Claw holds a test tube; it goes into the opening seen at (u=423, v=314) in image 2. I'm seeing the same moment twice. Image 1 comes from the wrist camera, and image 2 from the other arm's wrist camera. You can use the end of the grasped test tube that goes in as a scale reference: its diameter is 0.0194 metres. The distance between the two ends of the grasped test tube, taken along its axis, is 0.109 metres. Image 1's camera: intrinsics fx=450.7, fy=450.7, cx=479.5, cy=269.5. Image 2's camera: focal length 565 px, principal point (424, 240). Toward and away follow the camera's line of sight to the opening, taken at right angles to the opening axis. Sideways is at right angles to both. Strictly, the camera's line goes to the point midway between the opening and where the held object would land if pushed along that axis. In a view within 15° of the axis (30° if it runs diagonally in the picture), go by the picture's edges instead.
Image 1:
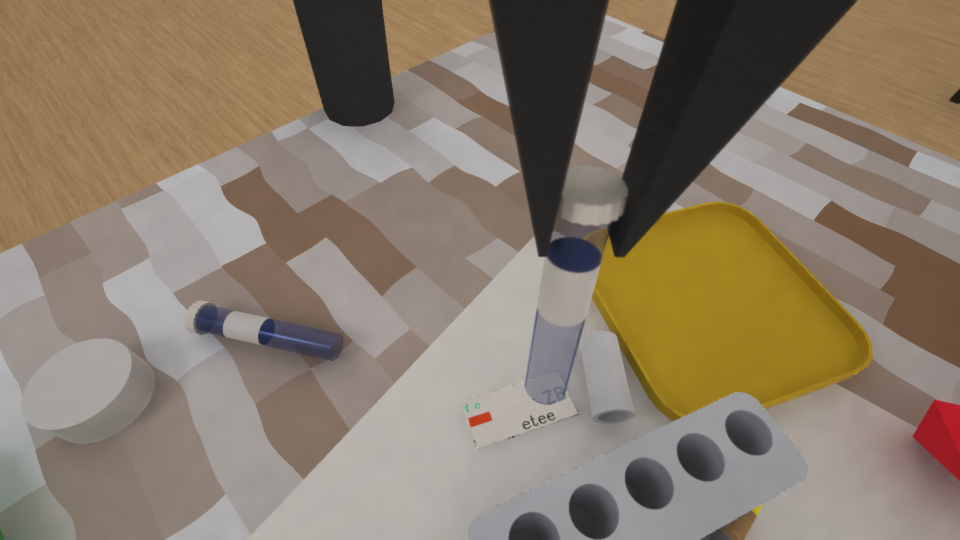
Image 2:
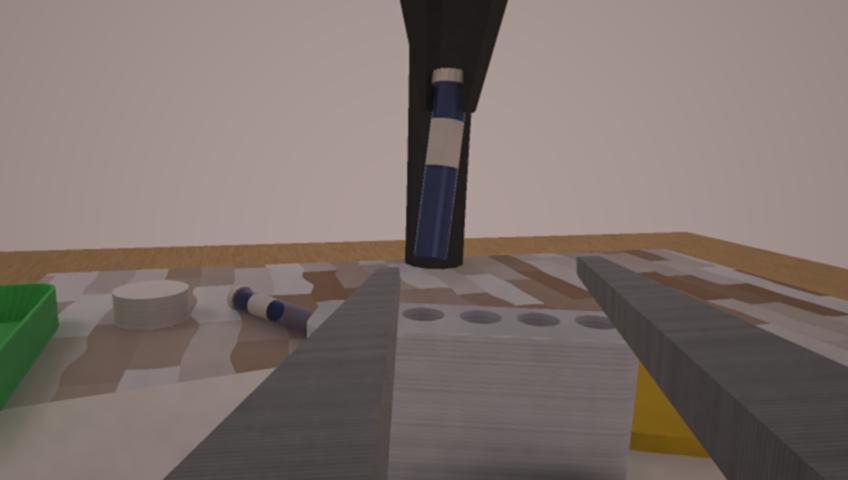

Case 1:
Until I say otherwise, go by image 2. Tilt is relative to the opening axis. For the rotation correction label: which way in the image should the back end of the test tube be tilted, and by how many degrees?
Left, 5°

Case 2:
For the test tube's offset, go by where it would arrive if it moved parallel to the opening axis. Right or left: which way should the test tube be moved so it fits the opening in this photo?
left

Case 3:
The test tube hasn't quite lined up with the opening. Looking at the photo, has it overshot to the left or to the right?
It has overshot to the right.

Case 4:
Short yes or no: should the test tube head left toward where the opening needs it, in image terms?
Yes

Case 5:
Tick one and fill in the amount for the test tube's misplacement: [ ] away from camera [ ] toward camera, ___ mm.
Away from camera, 52 mm

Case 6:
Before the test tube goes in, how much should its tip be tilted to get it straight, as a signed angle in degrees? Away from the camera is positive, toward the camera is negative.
+10°
